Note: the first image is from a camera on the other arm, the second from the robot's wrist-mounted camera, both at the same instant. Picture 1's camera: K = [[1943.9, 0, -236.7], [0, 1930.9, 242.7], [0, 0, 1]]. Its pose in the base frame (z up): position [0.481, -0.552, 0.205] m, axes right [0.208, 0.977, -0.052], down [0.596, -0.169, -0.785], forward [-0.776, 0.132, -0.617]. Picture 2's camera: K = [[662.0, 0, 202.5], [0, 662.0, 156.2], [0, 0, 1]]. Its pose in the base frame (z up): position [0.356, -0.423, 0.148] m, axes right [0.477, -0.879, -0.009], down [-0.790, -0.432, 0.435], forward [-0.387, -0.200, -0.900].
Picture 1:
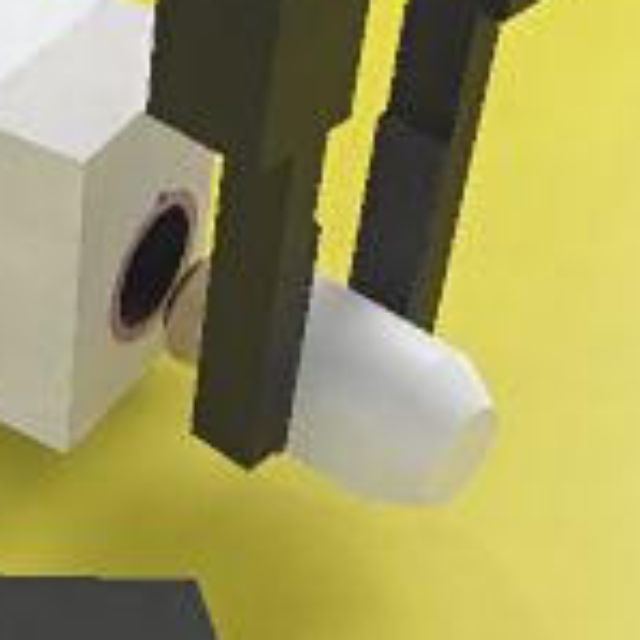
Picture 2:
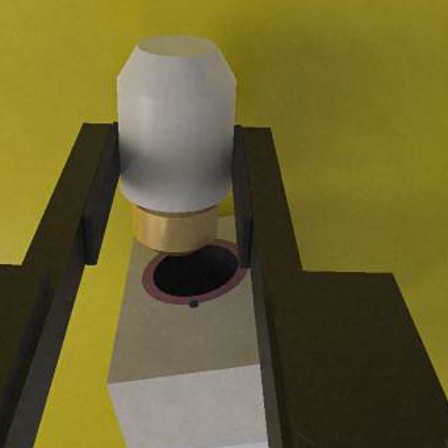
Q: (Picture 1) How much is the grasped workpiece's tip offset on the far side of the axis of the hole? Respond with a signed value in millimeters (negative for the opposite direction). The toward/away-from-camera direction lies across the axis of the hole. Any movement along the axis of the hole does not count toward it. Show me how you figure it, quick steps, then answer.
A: Picture 1: tip at (194, 295), hole at (154, 267)
Picture 2: tip at (175, 239), hole at (195, 269)
Let g be the gap along the axis, d the offset away from picture 1's camera, and s the offset downward in picture 1
s ≈ 1.6 mm
In picture 1 it looks 6.9 mm out along the axis: 0.93 g + 0.36 d = 6.9
In picture 2 it looks -2.8 mm across the axis (right is positive): -0.63 d + 0.77 s = -2.8
Solving: g = 4.9 mm, d = 6.4 mm
So: 6.4
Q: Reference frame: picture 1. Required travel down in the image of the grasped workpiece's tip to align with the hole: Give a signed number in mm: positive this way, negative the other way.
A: -1.6
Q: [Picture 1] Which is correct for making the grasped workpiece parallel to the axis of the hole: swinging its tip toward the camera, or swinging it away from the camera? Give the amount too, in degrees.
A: toward, 8 deg
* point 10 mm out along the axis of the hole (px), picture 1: (217, 292)
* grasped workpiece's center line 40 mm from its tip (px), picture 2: (176, 68)
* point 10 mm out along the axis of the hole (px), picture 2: (186, 231)
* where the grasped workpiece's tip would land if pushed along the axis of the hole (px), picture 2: (179, 257)
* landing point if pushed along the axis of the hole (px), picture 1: (164, 283)
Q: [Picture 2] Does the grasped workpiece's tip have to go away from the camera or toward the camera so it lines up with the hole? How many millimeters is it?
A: toward, 6.0 mm
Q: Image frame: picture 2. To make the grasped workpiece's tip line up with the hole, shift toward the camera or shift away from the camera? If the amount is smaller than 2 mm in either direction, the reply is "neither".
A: toward
